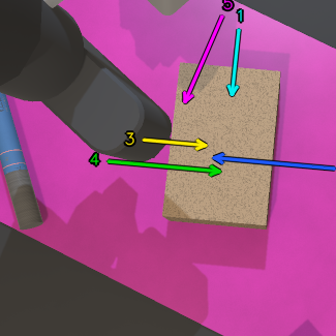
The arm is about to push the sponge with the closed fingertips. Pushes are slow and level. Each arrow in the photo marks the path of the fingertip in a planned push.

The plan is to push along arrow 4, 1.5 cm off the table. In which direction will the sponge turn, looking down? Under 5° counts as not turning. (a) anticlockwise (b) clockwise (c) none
a
